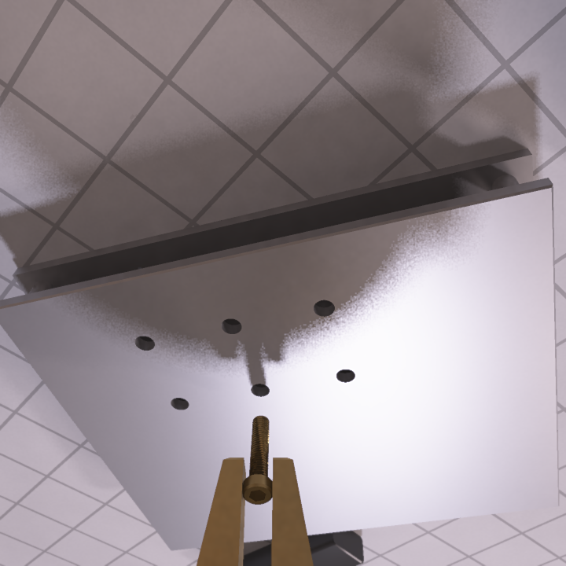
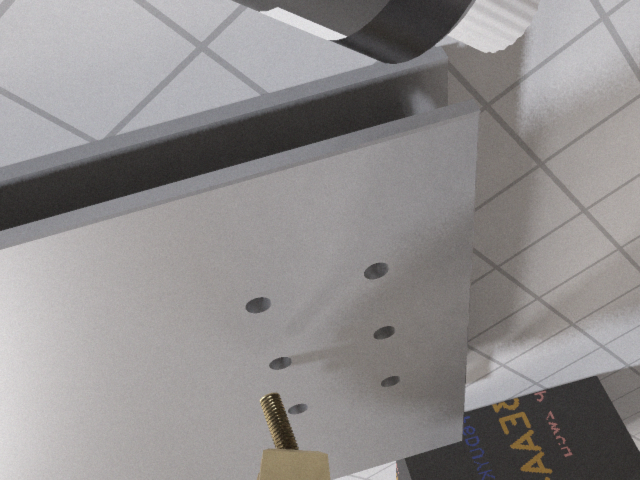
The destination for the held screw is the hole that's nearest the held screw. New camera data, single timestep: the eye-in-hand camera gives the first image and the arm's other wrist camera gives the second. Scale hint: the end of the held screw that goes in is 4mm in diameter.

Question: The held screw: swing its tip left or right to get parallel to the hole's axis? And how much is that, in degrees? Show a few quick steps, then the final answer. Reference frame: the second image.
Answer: Tip at [269, 397]
10 mm back along its center line: [287, 447]
If it were straight, that would be at [280, 448]
The difference has a component of 6.0 px right
At about 5.77 px/mm, that's 6.0 / 5.77 = 1.0 mm
Its rear end leans asin(1.0 / 10) = 6° that way, so its tip points left
=> 6 degrees right
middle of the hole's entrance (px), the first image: [260, 390]
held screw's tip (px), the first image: [261, 421]
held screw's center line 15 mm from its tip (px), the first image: [258, 472]
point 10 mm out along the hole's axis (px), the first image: [256, 424]
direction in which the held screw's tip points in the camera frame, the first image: [0.00, -0.50, 0.86]
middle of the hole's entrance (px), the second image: [280, 363]
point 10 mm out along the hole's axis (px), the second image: [292, 410]
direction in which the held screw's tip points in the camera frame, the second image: [-0.35, -0.76, 0.55]
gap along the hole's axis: 6.4 mm
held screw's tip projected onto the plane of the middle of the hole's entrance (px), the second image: [262, 367]
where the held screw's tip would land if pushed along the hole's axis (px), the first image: [263, 400]
